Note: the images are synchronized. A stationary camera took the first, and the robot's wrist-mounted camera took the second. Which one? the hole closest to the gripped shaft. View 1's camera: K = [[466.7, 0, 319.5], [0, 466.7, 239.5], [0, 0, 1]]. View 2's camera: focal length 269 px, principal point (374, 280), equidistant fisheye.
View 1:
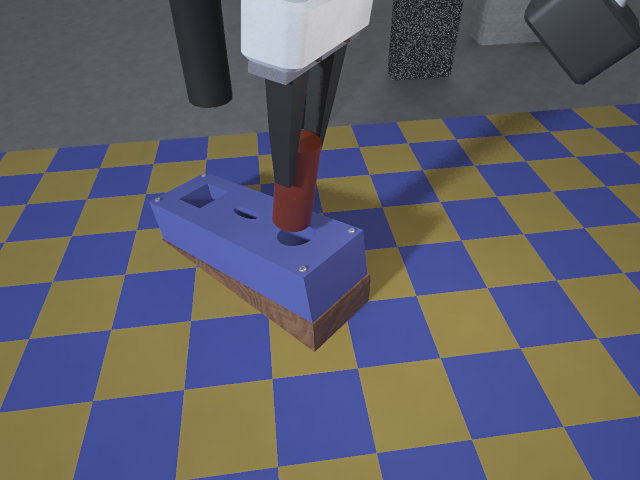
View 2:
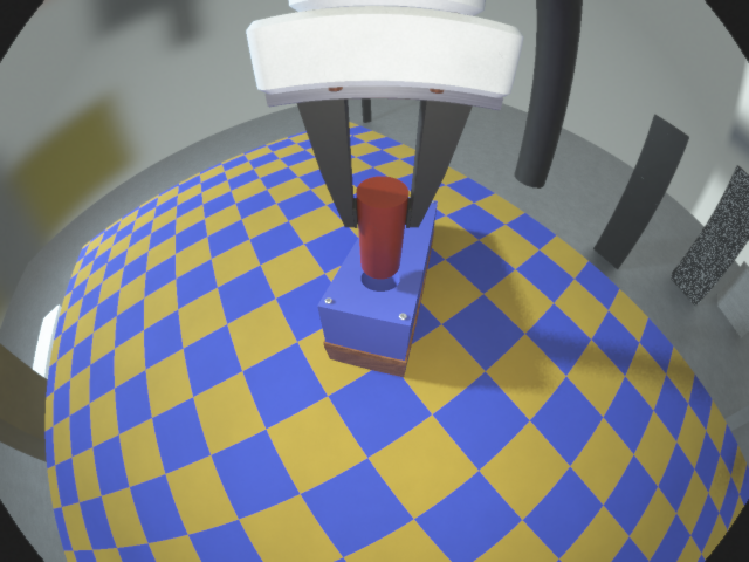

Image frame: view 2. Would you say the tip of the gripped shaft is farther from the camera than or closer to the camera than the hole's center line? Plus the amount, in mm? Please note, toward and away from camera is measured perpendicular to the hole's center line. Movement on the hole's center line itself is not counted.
1.3 mm farther
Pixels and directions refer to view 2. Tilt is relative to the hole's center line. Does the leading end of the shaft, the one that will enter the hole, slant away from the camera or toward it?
away
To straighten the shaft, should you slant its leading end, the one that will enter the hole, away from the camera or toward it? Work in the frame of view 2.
toward
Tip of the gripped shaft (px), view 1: (291, 219)
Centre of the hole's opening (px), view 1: (296, 234)
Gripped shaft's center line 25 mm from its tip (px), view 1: (294, 188)
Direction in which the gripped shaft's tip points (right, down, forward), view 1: [-0.12, 0.74, 0.67]
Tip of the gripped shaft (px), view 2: (380, 262)
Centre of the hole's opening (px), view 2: (380, 278)
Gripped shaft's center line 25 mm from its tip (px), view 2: (381, 237)
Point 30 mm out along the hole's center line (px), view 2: (380, 241)
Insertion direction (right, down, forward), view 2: [0.00, 0.75, 0.66]
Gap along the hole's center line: 12.2 mm
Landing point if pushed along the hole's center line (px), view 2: (380, 276)
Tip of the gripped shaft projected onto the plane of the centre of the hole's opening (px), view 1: (294, 234)
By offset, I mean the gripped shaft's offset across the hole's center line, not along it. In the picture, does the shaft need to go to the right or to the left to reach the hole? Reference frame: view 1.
It needs to go to the right.
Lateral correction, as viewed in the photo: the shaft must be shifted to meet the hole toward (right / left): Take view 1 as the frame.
Right
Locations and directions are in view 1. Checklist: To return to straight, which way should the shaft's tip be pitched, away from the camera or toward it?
The tip should be pitched 9° toward the camera.
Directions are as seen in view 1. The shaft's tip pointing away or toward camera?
away
